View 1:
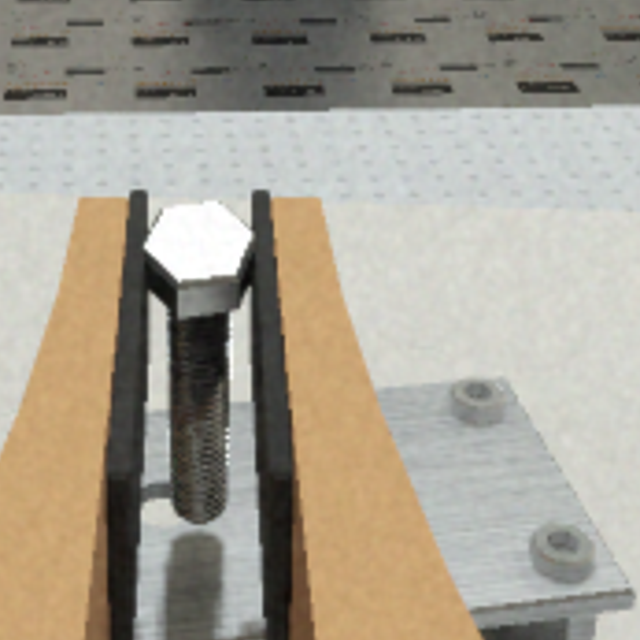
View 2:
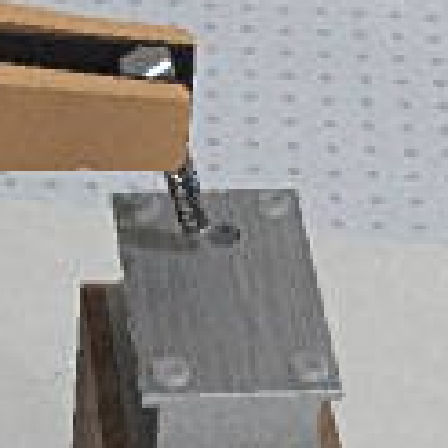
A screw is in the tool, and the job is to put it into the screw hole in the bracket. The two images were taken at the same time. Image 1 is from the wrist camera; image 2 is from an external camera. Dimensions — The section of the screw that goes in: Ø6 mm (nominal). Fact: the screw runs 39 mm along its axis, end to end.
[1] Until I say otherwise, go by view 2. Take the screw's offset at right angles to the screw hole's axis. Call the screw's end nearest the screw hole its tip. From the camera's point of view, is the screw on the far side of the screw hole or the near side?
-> The near side
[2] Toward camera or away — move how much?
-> 4 mm away from the camera.
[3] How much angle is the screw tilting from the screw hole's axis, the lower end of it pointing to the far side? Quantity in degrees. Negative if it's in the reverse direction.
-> -1
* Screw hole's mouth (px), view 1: (164, 503)
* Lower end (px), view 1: (199, 499)
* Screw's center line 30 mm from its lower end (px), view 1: (199, 305)
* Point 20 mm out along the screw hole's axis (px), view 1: (165, 338)
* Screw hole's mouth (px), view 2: (222, 234)
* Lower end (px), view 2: (196, 226)
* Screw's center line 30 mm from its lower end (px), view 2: (155, 98)
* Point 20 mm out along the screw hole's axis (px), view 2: (230, 151)
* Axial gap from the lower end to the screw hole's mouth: 0.5 cm
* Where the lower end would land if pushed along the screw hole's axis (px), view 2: (195, 244)
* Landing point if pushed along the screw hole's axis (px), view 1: (198, 536)
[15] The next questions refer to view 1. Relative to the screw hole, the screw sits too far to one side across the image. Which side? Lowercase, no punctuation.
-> right
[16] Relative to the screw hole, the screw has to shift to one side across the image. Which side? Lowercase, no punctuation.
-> left
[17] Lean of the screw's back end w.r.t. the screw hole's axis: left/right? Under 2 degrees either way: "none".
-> none
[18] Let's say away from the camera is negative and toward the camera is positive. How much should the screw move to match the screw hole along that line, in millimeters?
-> -5 mm
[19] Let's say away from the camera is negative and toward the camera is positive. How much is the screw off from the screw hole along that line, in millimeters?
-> +5 mm
